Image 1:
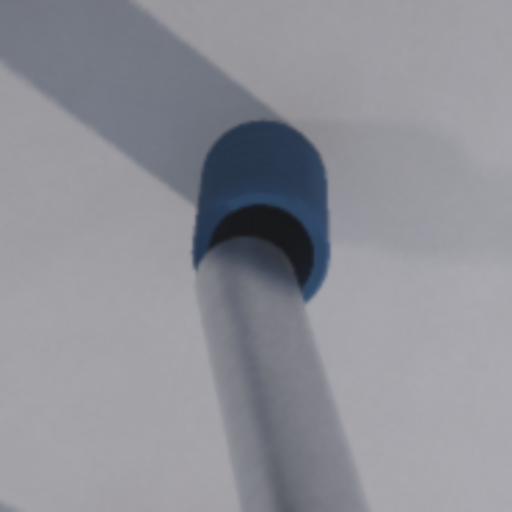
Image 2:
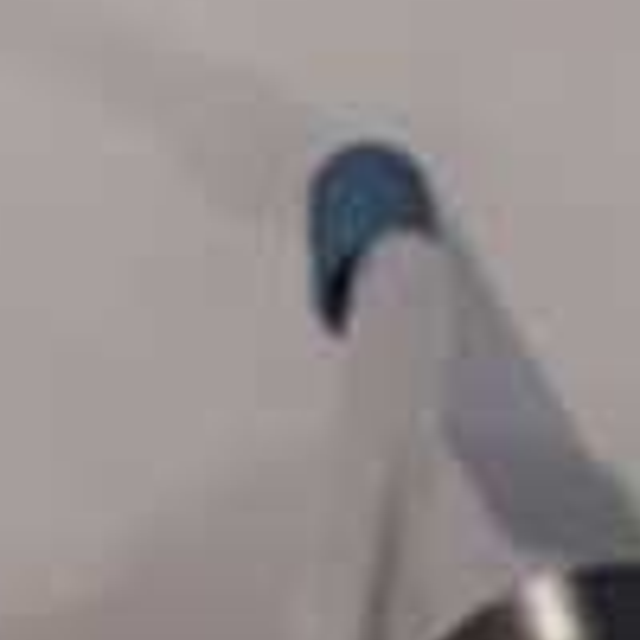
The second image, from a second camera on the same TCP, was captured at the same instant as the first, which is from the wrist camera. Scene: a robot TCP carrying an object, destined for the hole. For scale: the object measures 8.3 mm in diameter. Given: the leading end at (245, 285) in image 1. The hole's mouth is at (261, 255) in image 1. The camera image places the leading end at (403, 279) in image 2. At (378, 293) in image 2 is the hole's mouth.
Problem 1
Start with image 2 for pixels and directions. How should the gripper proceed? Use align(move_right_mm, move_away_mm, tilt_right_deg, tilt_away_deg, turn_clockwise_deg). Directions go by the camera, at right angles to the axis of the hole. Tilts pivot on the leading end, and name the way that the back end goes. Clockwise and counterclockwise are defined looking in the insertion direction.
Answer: align(-2.3, 1.4, 5, 4, 0)
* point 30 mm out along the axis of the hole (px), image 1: (254, 396)
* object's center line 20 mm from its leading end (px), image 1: (271, 382)
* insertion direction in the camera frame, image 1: [-0.06, -0.49, 0.87]
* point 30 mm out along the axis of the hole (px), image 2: (395, 463)
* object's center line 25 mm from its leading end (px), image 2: (388, 397)
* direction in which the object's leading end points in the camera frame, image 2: [0.02, -0.33, 0.94]
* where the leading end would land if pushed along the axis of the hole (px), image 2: (403, 275)
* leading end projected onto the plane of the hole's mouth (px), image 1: (245, 282)
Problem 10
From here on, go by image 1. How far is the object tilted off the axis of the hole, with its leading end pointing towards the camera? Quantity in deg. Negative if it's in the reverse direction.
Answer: 1
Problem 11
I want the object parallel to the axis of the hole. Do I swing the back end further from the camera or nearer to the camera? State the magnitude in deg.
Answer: 1° nearer
